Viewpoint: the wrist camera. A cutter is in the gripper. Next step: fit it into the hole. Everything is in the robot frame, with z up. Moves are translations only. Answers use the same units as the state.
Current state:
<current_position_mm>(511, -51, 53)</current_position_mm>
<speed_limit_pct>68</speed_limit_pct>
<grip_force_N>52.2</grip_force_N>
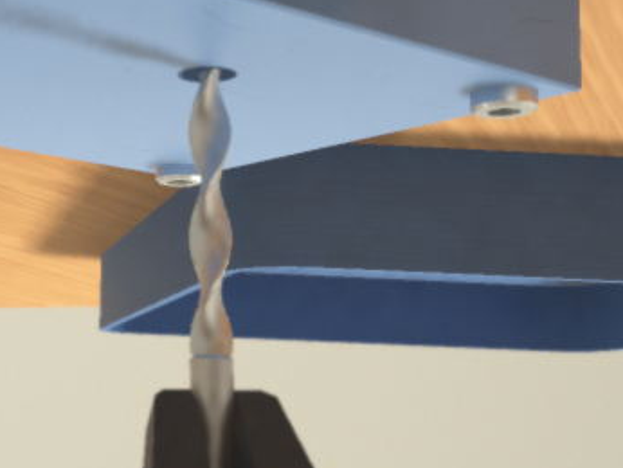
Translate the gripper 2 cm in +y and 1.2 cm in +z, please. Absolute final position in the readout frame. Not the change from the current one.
(511, -31, 65)
